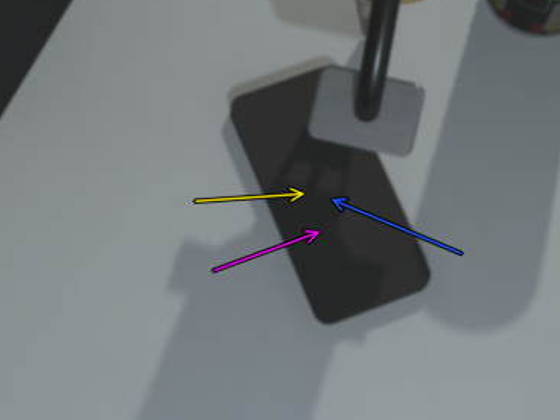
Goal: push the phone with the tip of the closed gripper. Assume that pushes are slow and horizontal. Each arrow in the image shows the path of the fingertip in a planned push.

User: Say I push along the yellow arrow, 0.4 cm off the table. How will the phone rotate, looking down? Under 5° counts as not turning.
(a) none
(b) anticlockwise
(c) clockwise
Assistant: a
